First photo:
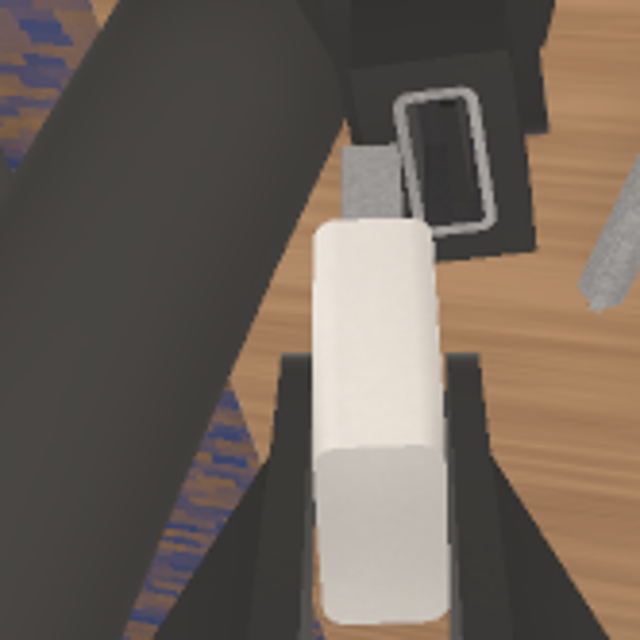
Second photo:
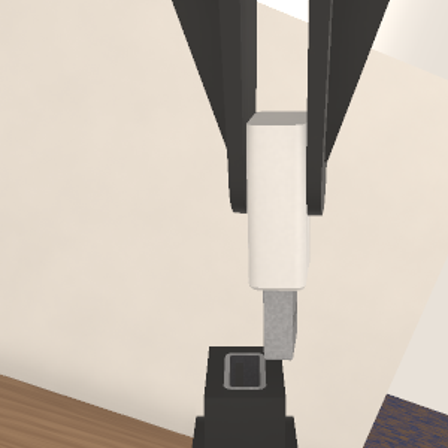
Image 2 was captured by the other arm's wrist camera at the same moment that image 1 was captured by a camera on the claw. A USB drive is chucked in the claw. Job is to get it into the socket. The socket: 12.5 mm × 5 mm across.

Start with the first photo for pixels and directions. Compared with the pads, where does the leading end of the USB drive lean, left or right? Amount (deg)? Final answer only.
left, 1°

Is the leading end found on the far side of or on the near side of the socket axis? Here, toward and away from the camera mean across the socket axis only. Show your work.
The first photo: leading end at (373, 206), socket at (445, 163)
The second photo: leading end at (281, 345), socket at (244, 370)
Let g be the gap along the axis, d the offset away from the first photo's camera, and s the offset to the right in the first photo
s ≈ -5.8 mm
In the first photo it looks 3.2 mm out along the axis: 0.58 g + 0.82 d + 0.02 s = 3.2
In the second photo it looks 4.0 mm out along the axis: 0.91 g + 0.41 d + 0.05 s = 4.0
Solving: g = 4.2 mm, d = 1.0 mm
So: far side

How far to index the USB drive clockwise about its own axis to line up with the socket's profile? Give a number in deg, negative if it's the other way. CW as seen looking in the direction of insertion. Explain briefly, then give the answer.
Across its leading end, its midline runs from (344, 207) to (401, 204)
Matched to the socket, that would run from (344, 209) to (401, 202)
So it's rolled about 7° clockwise
So: -7

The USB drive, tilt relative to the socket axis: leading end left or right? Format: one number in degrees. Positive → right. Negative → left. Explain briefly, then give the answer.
Leading end at (373, 206)
30 mm back along its center line: (380, 470)
If it were straight, that would be at (371, 471)
The difference has a component of 9.9 px right
At about 14.98 px/mm, that's 9.9 / 14.98 = 0.7 mm
Its tail end leans asin(0.7 / 30) = 1° that way, so its leading end points left
So: -1

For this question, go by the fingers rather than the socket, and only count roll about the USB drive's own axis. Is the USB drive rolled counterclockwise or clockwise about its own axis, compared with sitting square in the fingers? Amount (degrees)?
counterclockwise, 2°
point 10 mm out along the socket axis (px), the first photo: (448, 238)
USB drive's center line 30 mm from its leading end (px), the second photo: (279, 160)
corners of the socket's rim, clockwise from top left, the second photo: (230, 355), (259, 355), (260, 387), (229, 387)
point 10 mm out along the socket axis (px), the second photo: (244, 313)
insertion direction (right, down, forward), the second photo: [0.00, 0.94, 0.35]
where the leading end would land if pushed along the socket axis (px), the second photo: (280, 369)
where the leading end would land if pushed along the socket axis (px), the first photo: (373, 174)

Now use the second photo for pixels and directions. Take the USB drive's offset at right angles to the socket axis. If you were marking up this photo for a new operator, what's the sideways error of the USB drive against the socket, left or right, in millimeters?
Right, 5.9 mm
